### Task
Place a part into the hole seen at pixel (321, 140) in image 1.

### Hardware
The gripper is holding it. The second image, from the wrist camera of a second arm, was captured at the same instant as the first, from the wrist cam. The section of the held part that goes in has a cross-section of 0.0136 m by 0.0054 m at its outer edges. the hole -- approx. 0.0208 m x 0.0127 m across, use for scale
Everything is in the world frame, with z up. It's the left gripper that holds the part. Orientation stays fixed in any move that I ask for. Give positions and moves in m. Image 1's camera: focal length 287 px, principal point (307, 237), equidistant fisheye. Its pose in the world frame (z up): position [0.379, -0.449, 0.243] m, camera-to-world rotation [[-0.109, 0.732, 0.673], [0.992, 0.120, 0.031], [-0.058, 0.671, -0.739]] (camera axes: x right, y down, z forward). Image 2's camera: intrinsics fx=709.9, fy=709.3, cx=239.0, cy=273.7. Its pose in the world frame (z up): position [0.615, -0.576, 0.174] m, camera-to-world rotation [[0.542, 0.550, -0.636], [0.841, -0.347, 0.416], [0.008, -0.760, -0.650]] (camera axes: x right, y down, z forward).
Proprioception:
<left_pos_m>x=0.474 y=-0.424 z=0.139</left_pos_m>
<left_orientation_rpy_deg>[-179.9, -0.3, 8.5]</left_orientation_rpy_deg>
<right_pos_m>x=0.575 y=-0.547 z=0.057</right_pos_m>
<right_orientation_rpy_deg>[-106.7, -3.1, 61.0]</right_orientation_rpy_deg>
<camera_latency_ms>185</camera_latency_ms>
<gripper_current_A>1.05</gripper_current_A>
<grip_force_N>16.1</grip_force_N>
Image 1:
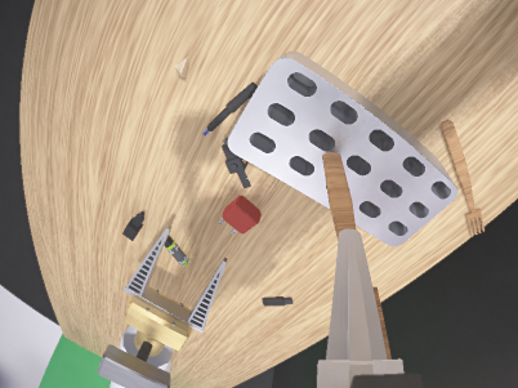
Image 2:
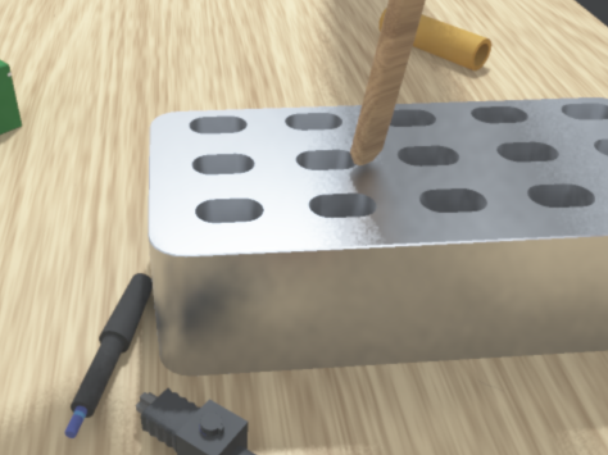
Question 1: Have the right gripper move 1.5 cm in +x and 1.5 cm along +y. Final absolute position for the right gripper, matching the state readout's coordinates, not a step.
x=0.590 y=-0.532 z=0.057

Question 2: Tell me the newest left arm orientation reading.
[-179.9, -0.3, 8.5]
